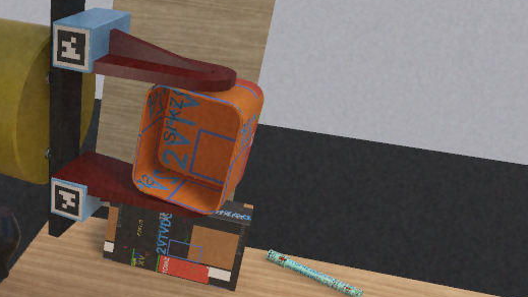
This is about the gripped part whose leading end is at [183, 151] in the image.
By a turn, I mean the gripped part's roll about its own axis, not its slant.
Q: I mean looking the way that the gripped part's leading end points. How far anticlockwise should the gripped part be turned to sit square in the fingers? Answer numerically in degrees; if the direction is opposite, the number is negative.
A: -4.8
